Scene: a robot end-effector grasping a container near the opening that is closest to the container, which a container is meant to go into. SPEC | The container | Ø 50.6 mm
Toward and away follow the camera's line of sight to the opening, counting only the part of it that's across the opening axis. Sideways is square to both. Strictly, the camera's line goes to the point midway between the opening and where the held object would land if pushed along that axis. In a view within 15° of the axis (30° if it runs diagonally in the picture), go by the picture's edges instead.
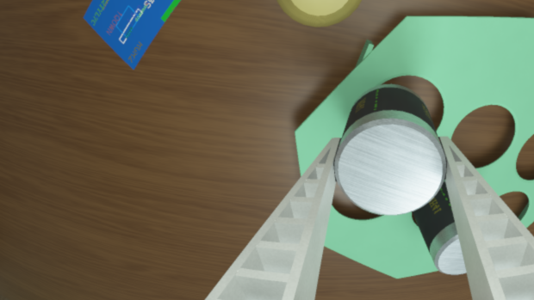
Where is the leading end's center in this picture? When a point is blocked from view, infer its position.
(389, 122)

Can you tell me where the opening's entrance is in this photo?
(404, 115)

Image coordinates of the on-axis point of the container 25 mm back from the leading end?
(389, 138)

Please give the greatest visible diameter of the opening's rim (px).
84

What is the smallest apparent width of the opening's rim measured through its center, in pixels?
72

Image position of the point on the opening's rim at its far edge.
(420, 146)

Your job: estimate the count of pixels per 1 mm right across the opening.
1.5

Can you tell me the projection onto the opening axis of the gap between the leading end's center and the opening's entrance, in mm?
6.7

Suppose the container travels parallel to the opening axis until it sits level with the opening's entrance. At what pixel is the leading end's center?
(387, 117)

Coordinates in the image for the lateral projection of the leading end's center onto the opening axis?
(407, 120)

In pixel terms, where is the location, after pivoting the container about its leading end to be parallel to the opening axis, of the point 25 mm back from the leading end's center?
(399, 143)

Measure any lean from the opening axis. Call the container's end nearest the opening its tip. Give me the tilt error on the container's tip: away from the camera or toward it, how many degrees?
Away from the camera, 12°

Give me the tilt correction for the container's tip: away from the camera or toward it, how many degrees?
Toward the camera, 12°

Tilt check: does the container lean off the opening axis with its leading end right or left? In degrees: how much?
8° right

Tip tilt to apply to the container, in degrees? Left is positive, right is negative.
+8°
